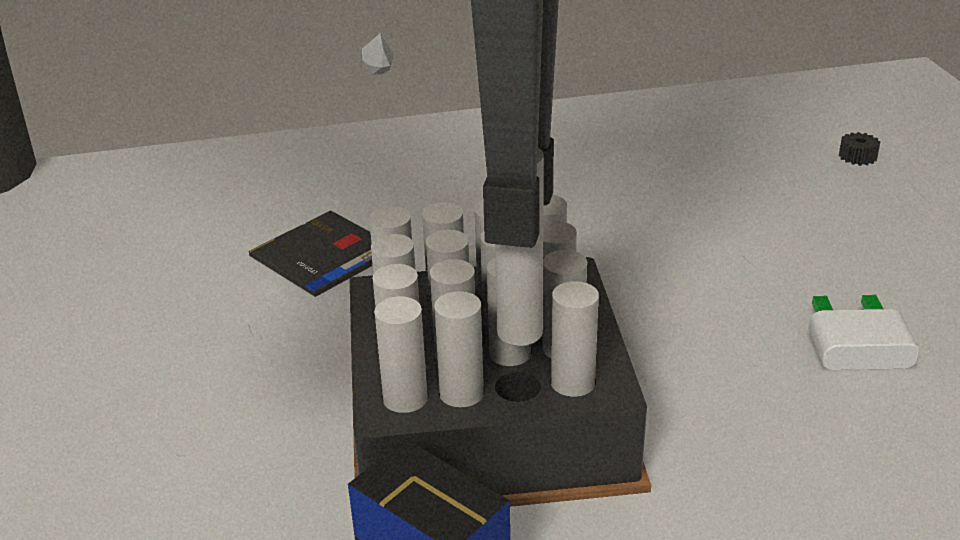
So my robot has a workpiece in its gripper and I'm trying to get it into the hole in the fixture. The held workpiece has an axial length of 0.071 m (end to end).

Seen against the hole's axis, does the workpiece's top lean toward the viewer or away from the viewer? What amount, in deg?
0°
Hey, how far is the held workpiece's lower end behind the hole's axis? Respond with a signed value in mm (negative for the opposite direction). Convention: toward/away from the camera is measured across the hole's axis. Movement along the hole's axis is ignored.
-1
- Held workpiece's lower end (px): (519, 333)
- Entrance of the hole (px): (517, 386)
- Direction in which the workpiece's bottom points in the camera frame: [0.03, 0.82, 0.57]
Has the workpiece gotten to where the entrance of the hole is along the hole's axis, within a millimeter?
No
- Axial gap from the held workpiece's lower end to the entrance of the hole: 25 mm
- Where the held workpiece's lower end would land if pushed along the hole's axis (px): (520, 387)
